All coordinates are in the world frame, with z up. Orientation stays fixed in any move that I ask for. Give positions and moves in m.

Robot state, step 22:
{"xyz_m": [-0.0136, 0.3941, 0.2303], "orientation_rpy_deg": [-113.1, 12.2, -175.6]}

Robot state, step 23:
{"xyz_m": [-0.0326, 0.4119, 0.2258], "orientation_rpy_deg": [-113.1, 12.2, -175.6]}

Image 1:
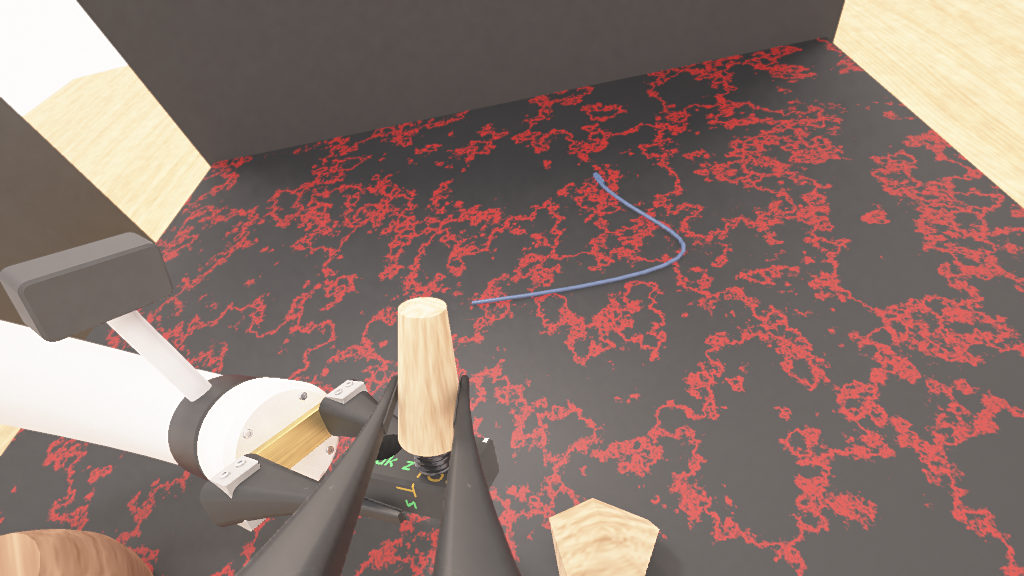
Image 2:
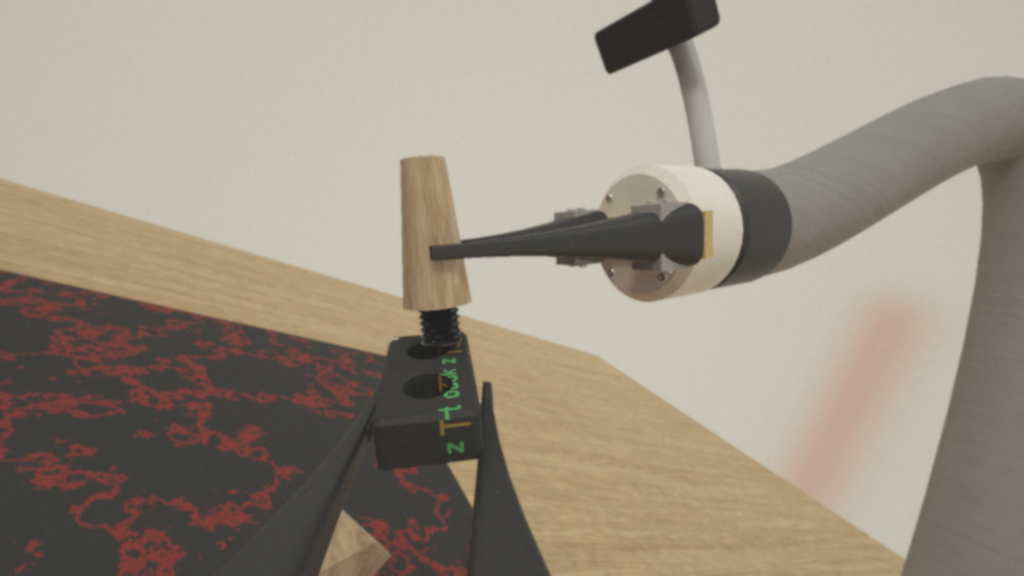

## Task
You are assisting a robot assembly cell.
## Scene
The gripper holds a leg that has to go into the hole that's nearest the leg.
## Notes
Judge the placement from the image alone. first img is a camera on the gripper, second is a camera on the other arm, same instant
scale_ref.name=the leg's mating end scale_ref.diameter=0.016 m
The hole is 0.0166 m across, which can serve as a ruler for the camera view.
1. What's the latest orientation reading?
[-113.1, 12.2, -175.6]
